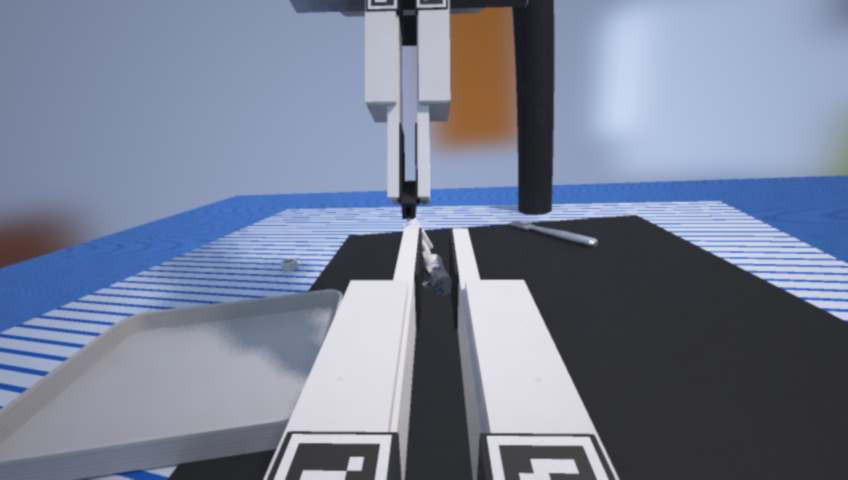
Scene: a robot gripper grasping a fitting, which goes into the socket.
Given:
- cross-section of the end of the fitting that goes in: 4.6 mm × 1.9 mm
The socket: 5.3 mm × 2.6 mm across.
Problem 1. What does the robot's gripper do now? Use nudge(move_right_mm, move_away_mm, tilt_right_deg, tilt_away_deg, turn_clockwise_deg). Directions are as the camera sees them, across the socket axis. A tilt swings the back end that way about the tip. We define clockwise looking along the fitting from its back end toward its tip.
nudge(-1.5, -0.8, -17, 3, 25)

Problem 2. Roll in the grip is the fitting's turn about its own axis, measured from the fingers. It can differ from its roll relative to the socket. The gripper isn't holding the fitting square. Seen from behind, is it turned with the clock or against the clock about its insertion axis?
It's turned against the clock.

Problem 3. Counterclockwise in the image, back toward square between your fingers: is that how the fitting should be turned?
No

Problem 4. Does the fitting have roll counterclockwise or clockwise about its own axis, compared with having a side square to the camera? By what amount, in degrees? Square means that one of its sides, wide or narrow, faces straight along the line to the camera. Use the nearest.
Can't tell exactly from this view: probably between 1° clockwise and 29° counterclockwise. A closer look or another angle would help.

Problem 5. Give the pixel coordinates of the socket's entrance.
[408, 211]

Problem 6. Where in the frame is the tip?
[410, 222]

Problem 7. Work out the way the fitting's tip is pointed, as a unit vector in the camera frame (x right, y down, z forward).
[-0.28, -0.50, 0.82]

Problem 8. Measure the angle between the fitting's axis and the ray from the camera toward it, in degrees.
32°

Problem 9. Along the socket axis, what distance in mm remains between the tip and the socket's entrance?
9 mm

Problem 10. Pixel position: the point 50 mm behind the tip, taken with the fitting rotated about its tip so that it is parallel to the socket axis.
[402, 289]

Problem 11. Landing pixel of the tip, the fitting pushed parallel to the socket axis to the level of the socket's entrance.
[411, 213]

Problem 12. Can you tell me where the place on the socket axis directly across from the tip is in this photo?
[407, 220]
